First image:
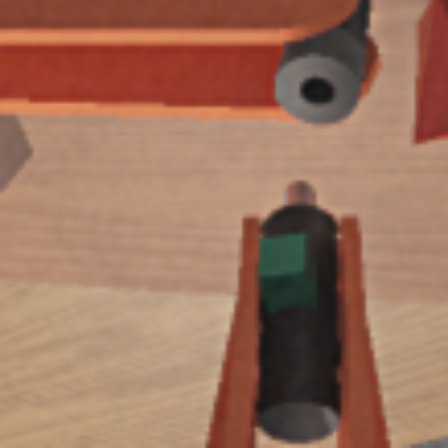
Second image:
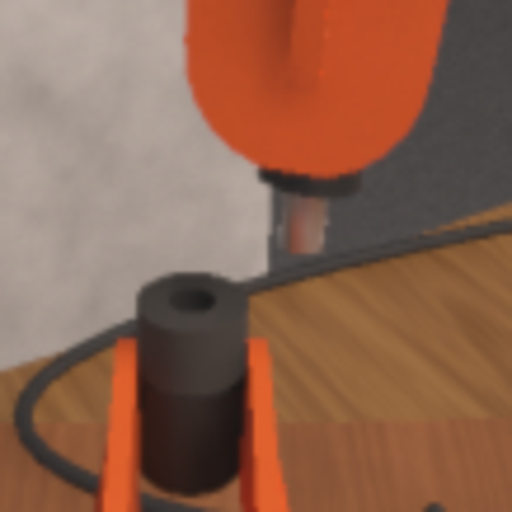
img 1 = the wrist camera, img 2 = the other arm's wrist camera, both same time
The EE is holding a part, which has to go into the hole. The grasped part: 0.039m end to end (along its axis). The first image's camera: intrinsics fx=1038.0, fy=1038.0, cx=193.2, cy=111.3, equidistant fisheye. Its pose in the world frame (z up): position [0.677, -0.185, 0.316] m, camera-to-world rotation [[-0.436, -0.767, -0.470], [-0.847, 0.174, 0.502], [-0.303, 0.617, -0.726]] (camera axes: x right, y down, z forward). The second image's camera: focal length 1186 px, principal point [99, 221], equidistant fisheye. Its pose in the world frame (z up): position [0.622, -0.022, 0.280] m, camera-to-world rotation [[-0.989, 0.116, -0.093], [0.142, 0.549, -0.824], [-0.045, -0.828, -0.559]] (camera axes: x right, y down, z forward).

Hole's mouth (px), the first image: [317, 91]
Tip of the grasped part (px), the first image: [300, 191]
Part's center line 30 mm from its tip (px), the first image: [299, 361]
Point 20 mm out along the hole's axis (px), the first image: [300, 183]
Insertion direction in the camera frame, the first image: [0.20, -0.62, 0.76]
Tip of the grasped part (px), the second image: [299, 246]
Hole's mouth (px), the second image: [192, 300]
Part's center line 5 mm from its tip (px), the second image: [306, 201]
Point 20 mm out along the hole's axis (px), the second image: [194, 136]
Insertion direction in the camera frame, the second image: [0.03, 0.88, 0.47]
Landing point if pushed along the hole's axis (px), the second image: [295, 319]
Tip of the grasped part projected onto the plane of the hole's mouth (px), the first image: [307, 151]
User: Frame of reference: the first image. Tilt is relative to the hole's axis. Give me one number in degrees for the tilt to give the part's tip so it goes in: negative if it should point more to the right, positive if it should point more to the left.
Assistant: -8°
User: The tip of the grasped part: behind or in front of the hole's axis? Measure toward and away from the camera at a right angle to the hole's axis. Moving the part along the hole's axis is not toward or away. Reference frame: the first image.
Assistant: Behind
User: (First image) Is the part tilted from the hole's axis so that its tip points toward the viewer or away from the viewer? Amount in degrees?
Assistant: Toward, 3 deg
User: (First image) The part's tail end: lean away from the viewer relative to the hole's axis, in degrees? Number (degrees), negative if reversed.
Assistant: 3
